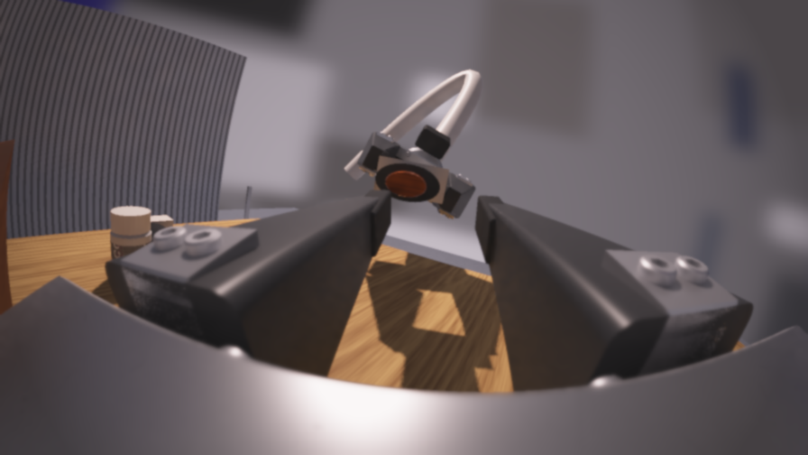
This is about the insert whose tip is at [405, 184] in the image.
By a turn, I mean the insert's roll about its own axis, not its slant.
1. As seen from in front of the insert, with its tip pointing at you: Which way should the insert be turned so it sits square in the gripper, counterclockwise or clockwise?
clockwise

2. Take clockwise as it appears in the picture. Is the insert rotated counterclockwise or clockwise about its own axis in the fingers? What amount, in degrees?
counterclockwise, 18°

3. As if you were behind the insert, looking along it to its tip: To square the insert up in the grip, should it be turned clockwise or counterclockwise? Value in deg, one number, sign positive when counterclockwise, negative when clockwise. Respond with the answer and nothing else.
+18
